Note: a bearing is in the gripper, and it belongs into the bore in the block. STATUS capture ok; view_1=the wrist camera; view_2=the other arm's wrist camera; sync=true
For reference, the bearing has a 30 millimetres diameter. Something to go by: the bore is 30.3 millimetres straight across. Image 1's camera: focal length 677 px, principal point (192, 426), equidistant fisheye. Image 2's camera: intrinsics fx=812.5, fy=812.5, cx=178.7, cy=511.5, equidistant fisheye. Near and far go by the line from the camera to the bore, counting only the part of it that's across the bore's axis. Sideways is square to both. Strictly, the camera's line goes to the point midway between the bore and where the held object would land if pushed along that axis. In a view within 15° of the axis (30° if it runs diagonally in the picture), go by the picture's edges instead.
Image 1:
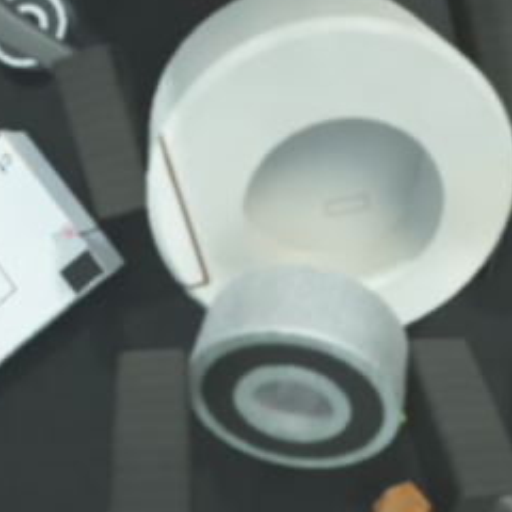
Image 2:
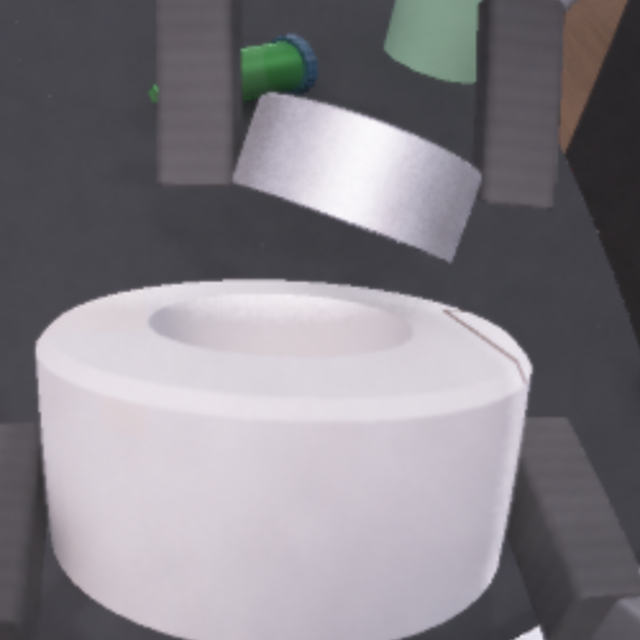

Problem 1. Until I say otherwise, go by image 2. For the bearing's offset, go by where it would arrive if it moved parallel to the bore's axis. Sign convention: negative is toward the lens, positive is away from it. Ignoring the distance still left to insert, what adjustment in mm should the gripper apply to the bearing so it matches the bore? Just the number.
-15.7
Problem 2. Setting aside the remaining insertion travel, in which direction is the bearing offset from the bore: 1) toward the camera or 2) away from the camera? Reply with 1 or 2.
2
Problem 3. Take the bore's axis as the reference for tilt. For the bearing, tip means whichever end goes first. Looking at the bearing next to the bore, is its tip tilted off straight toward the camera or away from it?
Its tip is tilted off toward the camera.
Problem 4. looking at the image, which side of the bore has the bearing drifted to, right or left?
right
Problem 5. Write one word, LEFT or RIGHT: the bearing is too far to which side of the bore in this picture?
RIGHT
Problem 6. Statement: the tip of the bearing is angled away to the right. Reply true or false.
false
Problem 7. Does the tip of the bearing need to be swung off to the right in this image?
Yes.
